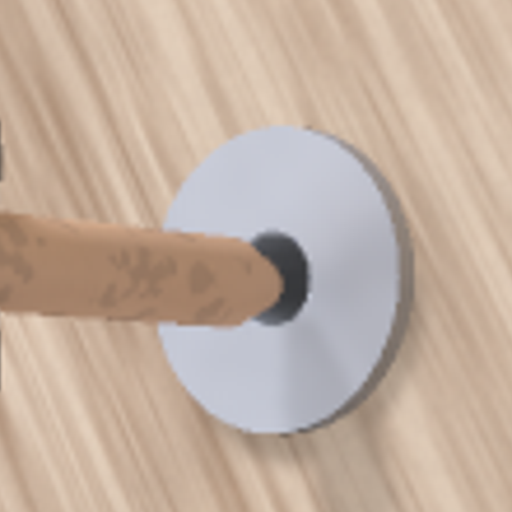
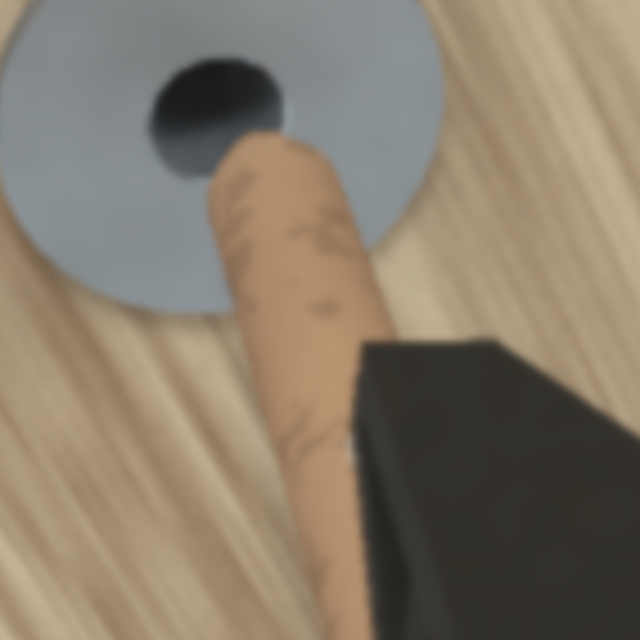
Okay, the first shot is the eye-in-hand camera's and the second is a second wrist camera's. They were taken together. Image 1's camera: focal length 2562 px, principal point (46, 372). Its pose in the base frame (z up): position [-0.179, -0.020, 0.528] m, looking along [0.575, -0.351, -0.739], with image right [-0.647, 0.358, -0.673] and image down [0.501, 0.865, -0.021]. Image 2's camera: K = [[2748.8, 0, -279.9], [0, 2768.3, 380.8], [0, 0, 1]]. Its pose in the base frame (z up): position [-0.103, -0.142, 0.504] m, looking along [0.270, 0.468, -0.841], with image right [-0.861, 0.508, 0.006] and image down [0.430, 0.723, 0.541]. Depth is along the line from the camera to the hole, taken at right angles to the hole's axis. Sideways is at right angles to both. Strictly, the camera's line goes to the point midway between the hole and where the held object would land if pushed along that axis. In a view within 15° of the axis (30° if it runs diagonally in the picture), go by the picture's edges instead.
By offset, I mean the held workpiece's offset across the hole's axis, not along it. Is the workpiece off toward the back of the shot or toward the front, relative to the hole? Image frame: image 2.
Toward the back
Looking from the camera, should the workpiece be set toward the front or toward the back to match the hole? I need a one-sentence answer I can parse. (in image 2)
It should be set toward the front.
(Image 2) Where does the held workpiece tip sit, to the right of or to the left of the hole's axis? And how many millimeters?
right, 1.2 mm
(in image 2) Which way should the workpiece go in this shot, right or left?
It should go left.
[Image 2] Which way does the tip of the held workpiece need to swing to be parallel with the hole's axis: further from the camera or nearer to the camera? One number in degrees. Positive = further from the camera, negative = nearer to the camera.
-1
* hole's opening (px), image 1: (271, 279)
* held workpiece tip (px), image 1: (263, 285)
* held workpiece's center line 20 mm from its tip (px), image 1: (53, 267)
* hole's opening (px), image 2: (218, 121)
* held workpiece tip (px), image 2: (261, 161)
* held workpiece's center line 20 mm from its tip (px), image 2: (340, 402)
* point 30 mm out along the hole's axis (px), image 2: (348, 503)
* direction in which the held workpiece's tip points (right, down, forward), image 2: [0.01, -0.53, 0.85]
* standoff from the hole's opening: 2.8 mm
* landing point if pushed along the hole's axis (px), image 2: (250, 131)
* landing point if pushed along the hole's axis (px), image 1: (289, 287)
